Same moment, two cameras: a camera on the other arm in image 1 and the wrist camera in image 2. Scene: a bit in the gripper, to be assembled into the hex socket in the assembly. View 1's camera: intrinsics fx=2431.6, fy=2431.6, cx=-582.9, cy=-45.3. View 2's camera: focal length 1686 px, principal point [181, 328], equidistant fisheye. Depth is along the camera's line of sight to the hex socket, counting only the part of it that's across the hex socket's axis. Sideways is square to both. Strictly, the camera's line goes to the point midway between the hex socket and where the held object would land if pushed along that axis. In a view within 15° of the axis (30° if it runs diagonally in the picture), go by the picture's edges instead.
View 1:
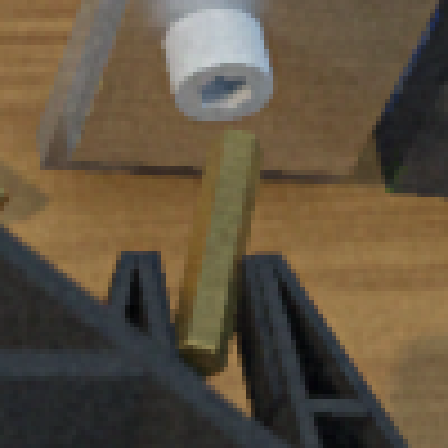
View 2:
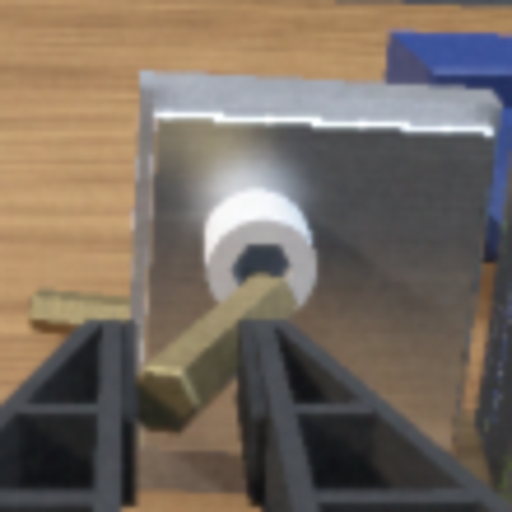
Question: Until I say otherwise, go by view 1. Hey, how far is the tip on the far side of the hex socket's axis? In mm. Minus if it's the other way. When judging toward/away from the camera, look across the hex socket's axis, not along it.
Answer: +0.1
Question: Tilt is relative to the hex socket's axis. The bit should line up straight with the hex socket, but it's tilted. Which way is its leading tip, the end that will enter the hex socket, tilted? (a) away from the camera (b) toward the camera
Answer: a
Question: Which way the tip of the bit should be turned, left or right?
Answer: It should be turned to the left.
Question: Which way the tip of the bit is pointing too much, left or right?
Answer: It points too much to the right.
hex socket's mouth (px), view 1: [224, 92]
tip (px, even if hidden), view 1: [236, 145]
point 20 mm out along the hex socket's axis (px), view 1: [250, 214]
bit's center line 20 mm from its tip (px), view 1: [218, 246]
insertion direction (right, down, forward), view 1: [0.05, -0.75, 0.66]
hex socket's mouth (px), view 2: [262, 270]
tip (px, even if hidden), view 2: [269, 301]
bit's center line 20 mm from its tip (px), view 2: [222, 344]
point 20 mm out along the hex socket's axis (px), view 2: [275, 343]
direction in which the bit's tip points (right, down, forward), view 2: [0.28, -0.23, 0.93]
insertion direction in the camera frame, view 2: [-0.03, -0.41, 0.91]
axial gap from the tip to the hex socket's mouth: 8.9 mm
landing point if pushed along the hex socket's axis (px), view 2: [263, 270]
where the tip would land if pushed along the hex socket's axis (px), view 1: [225, 92]
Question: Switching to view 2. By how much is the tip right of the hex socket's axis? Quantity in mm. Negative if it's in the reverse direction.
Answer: +0.2
